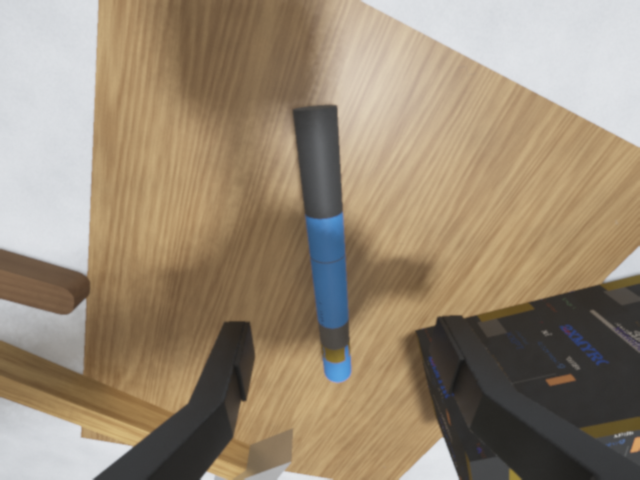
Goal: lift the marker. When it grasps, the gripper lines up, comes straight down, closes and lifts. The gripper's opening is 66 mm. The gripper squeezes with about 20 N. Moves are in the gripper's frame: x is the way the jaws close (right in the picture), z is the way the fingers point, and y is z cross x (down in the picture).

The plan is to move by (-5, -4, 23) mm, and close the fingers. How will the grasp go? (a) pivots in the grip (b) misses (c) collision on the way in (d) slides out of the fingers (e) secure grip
b

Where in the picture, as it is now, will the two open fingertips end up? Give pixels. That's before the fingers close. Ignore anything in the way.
(249, 291) and (403, 287)

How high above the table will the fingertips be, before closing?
22 mm

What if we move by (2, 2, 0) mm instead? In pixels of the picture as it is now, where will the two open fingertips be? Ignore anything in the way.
(258, 343) and (435, 338)

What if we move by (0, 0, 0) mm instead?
(253, 338) and (432, 333)
